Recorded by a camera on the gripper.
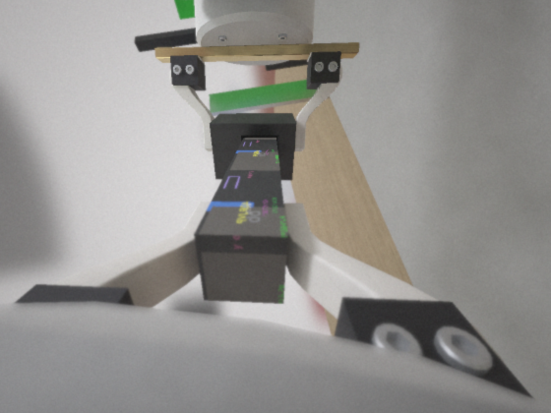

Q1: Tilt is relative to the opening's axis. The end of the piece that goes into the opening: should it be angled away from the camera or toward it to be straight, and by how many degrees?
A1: Toward the camera, 5°
